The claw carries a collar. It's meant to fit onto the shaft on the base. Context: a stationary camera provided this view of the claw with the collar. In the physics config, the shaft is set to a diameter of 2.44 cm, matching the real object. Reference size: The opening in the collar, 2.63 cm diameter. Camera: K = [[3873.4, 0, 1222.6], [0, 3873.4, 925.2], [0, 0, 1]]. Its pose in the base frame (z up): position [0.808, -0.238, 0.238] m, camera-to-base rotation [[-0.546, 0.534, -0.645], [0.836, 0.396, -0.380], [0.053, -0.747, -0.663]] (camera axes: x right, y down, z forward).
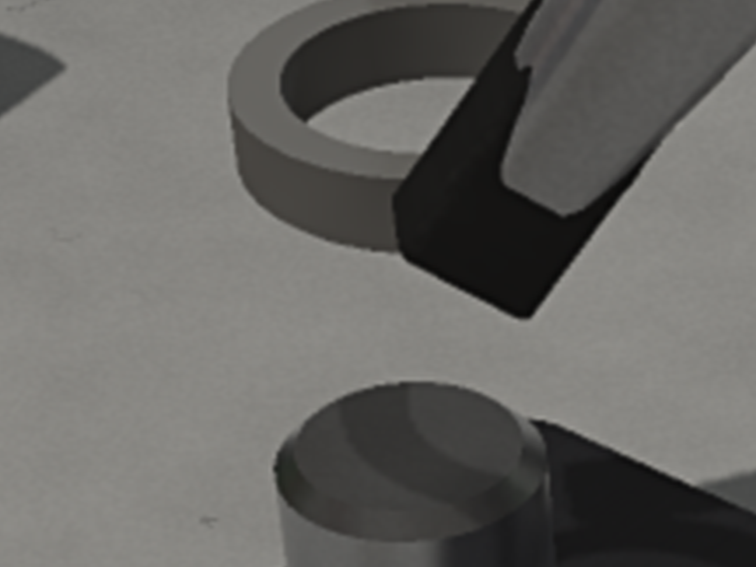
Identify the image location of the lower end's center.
(444, 152)

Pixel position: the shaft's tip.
(409, 444)

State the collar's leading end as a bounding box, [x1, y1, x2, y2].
[238, 55, 647, 257]

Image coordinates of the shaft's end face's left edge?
(294, 452)

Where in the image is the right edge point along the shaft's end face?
(523, 436)

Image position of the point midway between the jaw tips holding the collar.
(438, 121)

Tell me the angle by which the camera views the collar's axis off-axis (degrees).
61 degrees

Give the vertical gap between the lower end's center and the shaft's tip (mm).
27.5 mm

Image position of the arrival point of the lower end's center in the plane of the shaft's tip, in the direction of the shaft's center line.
(468, 417)

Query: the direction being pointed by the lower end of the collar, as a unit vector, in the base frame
[0.01, 0.01, -1.00]

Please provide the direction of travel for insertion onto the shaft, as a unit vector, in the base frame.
[0.00, 0.00, -1.00]

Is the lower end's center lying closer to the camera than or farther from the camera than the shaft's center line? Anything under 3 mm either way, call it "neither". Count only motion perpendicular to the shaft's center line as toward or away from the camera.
Farther

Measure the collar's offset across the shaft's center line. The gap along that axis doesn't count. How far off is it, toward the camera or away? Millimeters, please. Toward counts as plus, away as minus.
-3.6 mm

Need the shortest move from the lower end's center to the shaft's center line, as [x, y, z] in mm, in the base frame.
[6.4, -1.3, 0.0]

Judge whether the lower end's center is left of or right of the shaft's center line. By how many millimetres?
Right, 5.5 mm

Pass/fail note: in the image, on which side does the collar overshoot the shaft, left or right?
Right

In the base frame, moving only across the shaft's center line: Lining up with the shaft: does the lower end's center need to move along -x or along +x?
+x

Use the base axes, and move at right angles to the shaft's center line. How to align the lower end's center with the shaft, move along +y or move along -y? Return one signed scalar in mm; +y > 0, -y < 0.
-1.3

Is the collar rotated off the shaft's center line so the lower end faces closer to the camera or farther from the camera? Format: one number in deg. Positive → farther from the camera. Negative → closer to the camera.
-1
